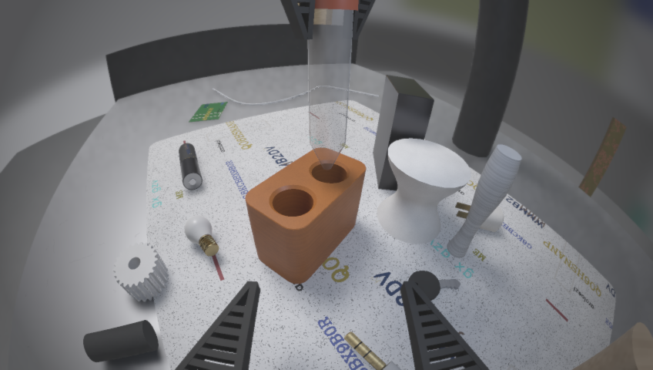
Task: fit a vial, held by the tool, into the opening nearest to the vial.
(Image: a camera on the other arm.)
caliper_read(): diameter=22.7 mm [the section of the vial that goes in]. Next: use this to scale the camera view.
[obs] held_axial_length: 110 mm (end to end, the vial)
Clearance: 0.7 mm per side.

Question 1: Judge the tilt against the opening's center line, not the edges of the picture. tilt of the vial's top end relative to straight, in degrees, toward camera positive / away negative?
+3°
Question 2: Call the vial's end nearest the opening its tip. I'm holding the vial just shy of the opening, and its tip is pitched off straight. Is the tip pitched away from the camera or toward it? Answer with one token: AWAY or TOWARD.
AWAY
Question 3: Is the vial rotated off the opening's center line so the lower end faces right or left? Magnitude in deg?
2° right
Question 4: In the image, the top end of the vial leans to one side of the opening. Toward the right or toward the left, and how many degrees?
Toward the left, 2°
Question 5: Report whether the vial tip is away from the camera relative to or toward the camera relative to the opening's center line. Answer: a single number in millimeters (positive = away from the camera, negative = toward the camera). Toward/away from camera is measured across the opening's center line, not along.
2
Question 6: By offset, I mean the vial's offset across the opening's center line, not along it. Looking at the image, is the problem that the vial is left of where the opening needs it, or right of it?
It's left of it.
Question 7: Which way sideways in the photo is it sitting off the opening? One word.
left
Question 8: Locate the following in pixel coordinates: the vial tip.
(327, 167)
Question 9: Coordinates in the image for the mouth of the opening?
(329, 170)
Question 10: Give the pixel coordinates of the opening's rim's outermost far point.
(330, 161)
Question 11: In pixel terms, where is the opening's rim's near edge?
(328, 181)
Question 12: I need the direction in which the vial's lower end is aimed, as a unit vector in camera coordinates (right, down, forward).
[-0.02, 0.76, 0.65]
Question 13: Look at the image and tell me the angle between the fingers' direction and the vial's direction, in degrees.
4
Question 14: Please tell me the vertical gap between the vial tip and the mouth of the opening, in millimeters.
1
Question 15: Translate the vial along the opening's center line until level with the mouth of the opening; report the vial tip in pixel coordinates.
(326, 169)
